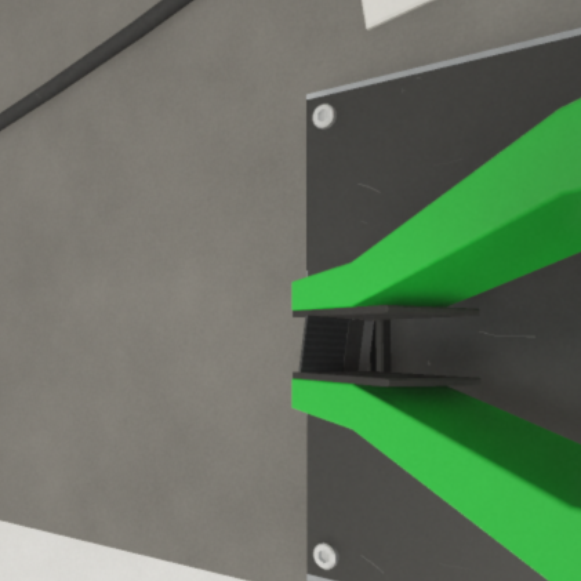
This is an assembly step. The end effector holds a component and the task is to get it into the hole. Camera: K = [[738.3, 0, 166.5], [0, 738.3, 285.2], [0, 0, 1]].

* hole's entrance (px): (372, 346)
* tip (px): (369, 346)
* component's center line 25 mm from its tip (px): (303, 343)
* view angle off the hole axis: 26.0 degrees
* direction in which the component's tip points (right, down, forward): [0.67, 0.08, 0.73]
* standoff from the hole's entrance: 9.3 mm
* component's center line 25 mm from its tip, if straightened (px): (305, 345)
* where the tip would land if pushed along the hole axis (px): (388, 346)

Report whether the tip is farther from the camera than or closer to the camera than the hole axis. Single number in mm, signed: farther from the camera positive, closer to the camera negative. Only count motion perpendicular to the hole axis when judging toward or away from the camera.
-3.8

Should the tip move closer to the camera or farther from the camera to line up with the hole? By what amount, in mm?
farther, 3.8 mm

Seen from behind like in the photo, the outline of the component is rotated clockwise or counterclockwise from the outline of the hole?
clockwise

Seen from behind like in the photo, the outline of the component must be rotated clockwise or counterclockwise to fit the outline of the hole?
counterclockwise

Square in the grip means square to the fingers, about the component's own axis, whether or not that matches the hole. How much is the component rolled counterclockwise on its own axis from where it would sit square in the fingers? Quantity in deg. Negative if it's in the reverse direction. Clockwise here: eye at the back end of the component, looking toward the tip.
-7.9
